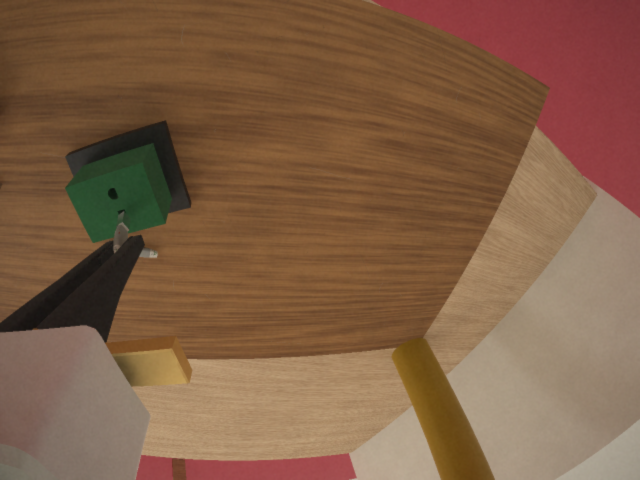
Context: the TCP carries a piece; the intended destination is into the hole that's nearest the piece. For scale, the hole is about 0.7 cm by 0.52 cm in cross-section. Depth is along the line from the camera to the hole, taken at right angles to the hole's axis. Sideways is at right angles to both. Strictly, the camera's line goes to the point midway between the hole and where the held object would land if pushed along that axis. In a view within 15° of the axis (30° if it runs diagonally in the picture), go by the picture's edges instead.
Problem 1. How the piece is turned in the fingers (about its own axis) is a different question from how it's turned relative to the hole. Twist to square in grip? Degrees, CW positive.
+16°
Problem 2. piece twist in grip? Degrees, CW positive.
-16°
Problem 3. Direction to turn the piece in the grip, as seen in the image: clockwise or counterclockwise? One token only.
clockwise
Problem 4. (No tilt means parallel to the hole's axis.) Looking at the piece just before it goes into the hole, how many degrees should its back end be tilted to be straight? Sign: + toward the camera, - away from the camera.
-7°
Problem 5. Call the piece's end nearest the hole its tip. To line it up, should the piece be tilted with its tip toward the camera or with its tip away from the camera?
Tilt it 7° with its tip toward the camera.
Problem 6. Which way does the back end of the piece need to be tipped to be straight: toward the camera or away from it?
The back end needs to be tipped away from the camera.
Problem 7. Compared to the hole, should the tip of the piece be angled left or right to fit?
Right.
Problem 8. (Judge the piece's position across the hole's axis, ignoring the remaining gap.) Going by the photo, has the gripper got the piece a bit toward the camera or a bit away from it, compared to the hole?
A bit toward the camera, 1 mm.
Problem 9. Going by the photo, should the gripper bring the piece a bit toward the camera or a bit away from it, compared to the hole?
A bit away from the camera, 1 mm.
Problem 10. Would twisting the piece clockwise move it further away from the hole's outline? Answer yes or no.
No
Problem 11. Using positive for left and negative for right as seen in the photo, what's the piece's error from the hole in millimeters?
-1 mm
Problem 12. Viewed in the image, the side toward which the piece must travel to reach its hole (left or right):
Left
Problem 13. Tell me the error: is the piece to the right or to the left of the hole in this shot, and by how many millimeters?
To the right, 1 millimeter
